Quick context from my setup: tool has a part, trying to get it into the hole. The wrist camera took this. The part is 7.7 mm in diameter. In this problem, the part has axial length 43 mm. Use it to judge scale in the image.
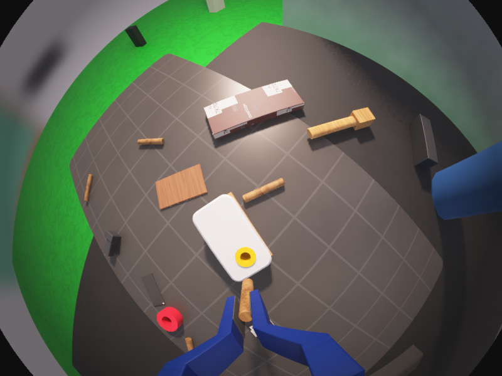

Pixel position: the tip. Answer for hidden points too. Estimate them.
(247, 283)

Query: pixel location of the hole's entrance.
(245, 257)

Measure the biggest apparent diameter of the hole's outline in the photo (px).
11 px

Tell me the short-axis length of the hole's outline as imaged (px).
10 px

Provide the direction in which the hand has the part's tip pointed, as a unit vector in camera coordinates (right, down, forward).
[0.00, 0.10, 1.00]

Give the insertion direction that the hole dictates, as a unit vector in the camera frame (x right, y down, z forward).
[0.00, 0.10, 1.00]

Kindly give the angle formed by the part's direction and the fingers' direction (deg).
6°

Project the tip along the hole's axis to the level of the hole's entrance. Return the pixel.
(248, 271)

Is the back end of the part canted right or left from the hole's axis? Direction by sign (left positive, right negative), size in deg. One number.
0

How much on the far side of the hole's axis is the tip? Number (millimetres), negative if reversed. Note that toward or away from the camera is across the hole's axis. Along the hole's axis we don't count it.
13

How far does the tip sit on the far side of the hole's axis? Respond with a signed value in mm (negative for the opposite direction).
13

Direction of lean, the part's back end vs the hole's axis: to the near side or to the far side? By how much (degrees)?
0°

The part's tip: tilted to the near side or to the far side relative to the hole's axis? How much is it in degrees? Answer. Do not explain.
0°
